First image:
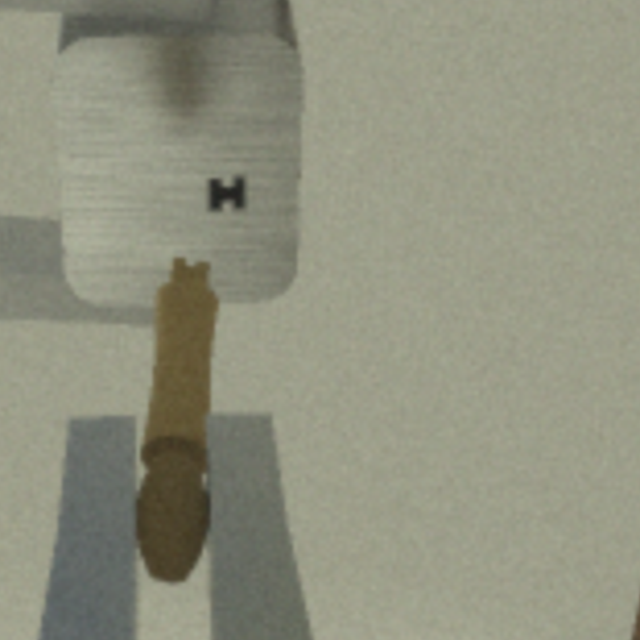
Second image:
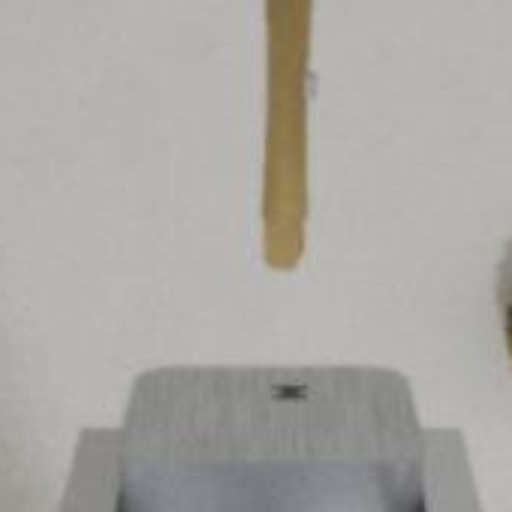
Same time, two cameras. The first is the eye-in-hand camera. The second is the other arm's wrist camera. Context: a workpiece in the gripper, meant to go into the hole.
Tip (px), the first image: (188, 269)
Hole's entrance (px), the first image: (227, 194)
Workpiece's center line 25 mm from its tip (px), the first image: (179, 402)
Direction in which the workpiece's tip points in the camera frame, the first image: [0.03, -0.60, 0.80]
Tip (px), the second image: (283, 265)
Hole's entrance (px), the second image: (290, 392)
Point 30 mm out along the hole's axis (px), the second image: (291, 163)
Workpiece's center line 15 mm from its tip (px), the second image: (286, 142)
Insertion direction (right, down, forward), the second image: [0.00, 0.91, 0.42]
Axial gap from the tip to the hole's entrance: 19 mm
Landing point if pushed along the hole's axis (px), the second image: (283, 408)
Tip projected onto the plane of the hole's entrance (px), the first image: (185, 188)
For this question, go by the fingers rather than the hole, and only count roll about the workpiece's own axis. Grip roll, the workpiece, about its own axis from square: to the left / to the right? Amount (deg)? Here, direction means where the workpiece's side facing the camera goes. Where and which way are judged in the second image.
Unclear from this view: somewhere between 27° left and 1° right. I'd look again from closer, or from another side.
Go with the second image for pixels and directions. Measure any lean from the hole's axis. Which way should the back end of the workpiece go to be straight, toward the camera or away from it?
Away from the camera, by 3°.
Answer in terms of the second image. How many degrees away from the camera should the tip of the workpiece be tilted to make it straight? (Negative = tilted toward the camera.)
-3°
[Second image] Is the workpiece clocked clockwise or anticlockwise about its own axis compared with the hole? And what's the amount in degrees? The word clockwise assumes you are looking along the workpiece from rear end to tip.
Hard to tell from this view: probably between 23° clockwise and 6° anticlockwise. I'd look again from closer, or from another side.
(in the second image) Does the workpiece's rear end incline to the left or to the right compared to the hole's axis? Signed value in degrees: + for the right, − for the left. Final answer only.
1
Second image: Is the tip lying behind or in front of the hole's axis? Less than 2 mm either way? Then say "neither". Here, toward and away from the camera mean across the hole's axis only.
In front
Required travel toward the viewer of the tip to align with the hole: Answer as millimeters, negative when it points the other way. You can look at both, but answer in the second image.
-5
